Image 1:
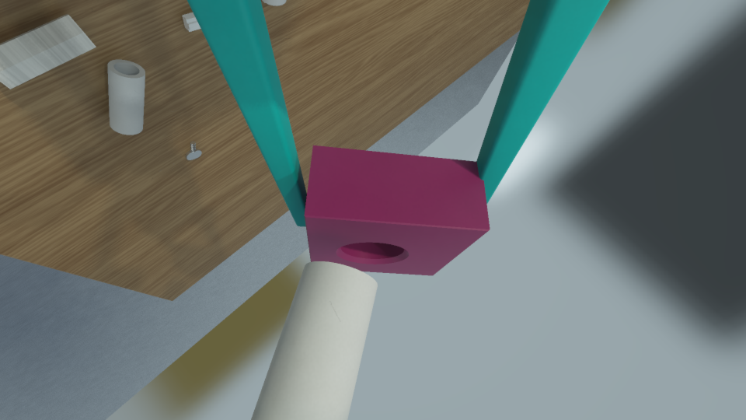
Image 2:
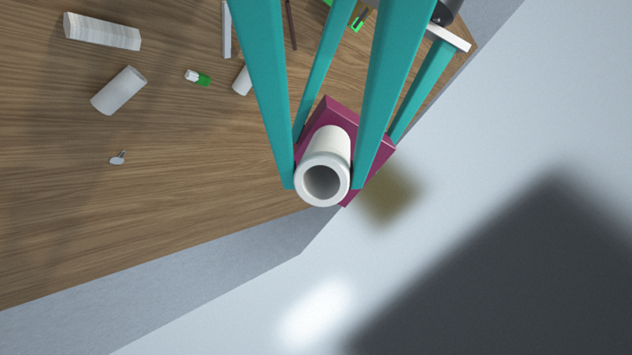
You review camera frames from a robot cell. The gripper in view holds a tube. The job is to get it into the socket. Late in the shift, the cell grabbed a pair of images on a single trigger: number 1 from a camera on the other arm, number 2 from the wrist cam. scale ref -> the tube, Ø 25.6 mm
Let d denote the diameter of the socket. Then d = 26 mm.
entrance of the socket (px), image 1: (372, 254)
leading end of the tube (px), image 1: (340, 277)
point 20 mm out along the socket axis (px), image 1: (370, 304)
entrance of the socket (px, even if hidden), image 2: (330, 162)
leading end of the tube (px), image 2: (330, 144)
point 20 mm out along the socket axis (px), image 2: (331, 177)
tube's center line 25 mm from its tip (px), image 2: (327, 157)
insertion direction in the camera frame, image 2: [-0.01, -0.55, 0.84]
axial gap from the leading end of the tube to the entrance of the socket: 14 mm
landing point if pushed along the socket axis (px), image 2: (329, 135)
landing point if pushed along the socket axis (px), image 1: (343, 237)
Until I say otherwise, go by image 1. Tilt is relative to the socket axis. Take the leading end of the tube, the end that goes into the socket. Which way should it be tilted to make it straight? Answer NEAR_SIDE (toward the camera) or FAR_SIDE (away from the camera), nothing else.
NEAR_SIDE
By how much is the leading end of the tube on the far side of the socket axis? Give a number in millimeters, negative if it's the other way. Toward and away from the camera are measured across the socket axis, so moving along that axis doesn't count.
-19
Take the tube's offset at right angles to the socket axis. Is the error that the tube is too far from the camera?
No
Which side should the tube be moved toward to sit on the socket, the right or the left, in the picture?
right
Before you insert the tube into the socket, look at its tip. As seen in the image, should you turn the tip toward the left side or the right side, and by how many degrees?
The left side, 11 degrees
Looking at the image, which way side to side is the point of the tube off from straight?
Right
